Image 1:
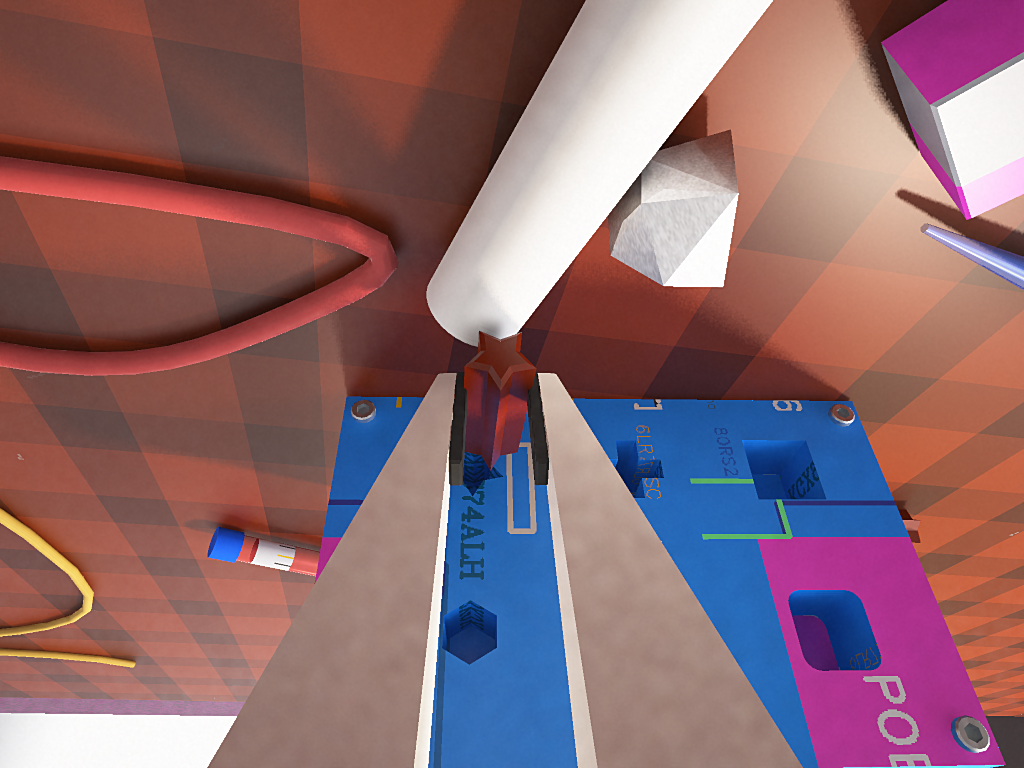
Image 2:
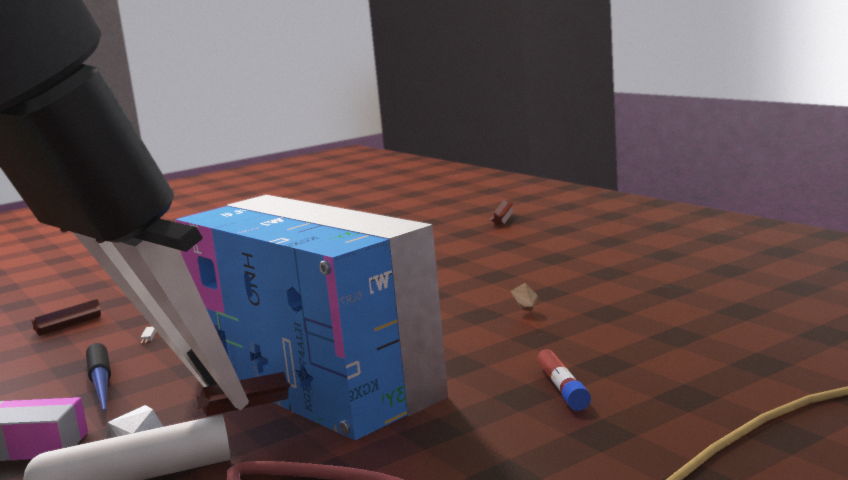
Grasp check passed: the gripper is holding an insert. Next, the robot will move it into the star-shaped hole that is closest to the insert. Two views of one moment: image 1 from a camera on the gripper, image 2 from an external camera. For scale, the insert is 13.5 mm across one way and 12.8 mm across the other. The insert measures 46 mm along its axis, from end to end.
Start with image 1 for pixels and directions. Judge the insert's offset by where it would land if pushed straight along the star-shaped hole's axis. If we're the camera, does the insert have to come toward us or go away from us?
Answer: toward us
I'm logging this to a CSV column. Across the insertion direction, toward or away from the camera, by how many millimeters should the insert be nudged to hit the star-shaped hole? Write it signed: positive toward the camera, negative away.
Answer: 1.4
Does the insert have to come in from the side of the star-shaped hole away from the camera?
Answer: Yes
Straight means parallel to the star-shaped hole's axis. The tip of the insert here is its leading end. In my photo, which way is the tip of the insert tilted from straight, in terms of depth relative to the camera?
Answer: Away from the camera
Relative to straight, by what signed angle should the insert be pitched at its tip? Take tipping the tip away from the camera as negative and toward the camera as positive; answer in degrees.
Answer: +10°
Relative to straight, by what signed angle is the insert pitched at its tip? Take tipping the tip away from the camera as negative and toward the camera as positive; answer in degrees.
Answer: -10°
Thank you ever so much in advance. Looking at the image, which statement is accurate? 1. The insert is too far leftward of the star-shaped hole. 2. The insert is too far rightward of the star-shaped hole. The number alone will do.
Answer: 2
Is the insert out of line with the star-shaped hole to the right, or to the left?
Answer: right
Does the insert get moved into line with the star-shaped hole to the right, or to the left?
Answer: left
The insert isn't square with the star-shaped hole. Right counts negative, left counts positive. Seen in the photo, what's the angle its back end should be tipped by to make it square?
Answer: 2°
